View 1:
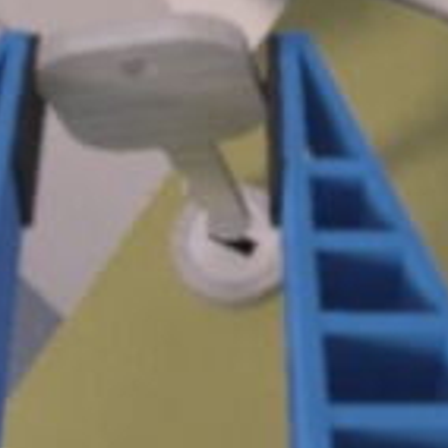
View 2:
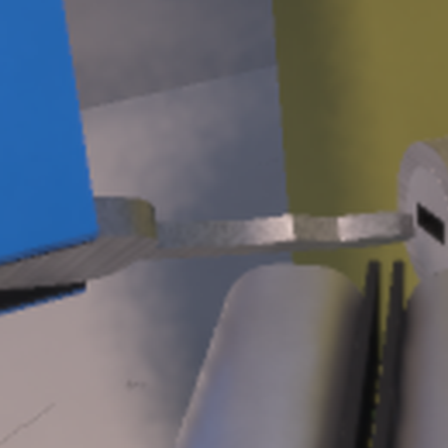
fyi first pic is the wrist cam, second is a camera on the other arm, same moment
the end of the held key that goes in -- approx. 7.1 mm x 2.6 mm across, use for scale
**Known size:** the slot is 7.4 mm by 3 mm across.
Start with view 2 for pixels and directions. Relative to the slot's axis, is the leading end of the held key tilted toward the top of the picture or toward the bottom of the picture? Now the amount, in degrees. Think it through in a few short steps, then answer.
Leading end at (409, 227)
30 mm back along its center line: (155, 240)
If it were straight, that would be at (150, 278)
The difference has a component of 35.9 px toward the top of the picture
At about 9.64 px/mm, that's 35.9 / 9.64 = 3.7 mm
Its tail end leans asin(3.7 / 30) = 7° that way, so its leading end points toward the bottom of the picture
So: 7° down
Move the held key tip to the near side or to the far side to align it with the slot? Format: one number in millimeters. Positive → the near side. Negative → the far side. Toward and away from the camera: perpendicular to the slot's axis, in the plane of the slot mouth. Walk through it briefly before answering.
View 2: leading end at (409, 227), slot at (430, 223)
View 1: leading end at (231, 231), slot at (232, 240)
Let g be the gap along the axis, d the offset away from view 2's camera, and s the offset downward in view 2
s ≈ 0.0 mm
In view 2 it looks 2.4 mm out along the axis: 0.92 g + 0.38 d = 2.4
In view 1 it looks 0.0 mm across the axis (right is positive): 0.97 d + 0.25 s = 0.0
Solving: g = 2.6 mm, d = 0.0 mm
So: 0.0
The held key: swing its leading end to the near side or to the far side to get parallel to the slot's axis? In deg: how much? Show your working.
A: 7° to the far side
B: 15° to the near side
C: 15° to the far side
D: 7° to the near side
If it were straight, the held key would be seen about 68° from end-on
It's seen about 61° from end-on
Its tail end leans 68 - 61 = 7° to the near side, so its leading end points to the far side
So: D
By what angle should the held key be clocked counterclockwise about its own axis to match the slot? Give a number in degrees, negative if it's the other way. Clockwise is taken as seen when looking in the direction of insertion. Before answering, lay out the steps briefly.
Across its leading end, its midline runs from (408, 216) to (411, 238)
Matched to the slot, that would run from (411, 216) to (408, 238)
So it's rolled about 31° counterclockwise
So: -31
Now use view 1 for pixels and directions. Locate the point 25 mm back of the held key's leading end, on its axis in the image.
(191, 157)
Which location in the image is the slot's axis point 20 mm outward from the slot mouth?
(222, 168)
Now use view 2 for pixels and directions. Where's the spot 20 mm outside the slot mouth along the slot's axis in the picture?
(264, 256)
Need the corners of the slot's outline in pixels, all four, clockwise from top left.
(417, 201), (444, 221), (445, 246), (417, 225)
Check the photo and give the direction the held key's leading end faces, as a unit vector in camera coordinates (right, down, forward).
[0.86, -0.09, 0.50]
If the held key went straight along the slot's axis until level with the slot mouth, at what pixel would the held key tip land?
(430, 223)
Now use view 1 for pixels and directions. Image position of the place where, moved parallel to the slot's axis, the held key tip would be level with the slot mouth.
(232, 240)
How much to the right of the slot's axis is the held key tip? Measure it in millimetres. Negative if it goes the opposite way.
0.0
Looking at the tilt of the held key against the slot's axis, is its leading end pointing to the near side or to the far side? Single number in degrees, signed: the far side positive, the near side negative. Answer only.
5
